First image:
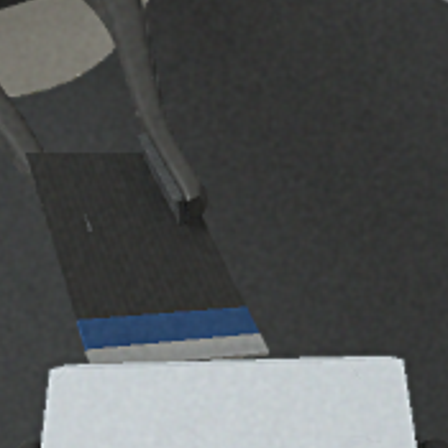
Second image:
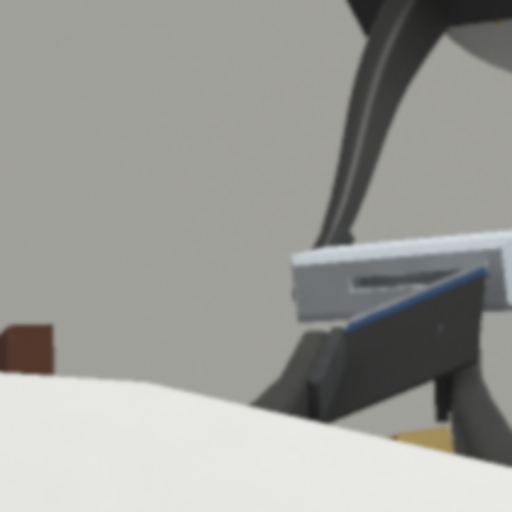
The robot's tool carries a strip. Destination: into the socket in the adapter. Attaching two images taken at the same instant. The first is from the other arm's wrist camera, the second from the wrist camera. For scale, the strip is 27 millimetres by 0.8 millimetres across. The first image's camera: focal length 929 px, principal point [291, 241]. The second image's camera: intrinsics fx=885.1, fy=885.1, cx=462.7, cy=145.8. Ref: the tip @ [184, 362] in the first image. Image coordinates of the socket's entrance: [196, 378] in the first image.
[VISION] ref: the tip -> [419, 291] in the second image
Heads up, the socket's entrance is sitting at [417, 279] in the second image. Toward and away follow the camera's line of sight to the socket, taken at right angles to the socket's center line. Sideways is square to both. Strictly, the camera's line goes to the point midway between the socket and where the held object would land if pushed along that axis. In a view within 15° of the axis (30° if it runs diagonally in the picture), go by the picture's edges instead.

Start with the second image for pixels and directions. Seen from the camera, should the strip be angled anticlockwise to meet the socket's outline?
No
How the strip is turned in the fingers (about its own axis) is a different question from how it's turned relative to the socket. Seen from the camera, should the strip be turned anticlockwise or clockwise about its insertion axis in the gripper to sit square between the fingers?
Clockwise
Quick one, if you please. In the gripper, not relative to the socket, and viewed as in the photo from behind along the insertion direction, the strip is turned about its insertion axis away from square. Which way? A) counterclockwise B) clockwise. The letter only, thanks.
A
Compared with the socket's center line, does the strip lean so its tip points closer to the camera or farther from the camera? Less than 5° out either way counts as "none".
Farther
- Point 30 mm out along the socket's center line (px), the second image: [337, 307]
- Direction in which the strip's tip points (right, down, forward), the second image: [0.05, -0.10, 0.99]
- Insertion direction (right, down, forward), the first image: [0.06, 0.78, -0.62]
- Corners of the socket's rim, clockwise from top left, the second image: [350, 279], [487, 268], [488, 280], [351, 290]
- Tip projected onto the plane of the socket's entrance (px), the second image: [427, 288]
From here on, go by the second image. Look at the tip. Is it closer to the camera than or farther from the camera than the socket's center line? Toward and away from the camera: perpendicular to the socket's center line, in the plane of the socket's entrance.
Closer
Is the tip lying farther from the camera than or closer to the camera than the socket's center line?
Closer
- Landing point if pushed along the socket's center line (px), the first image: [184, 384]
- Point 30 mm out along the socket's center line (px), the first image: [197, 217]
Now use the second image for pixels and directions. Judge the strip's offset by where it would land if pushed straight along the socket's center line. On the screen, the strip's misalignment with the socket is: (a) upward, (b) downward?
(b) downward
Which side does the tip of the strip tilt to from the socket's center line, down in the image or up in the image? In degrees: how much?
12° up
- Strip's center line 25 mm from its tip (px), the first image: [139, 251]
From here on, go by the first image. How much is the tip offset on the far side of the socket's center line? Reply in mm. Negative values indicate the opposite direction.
1.7
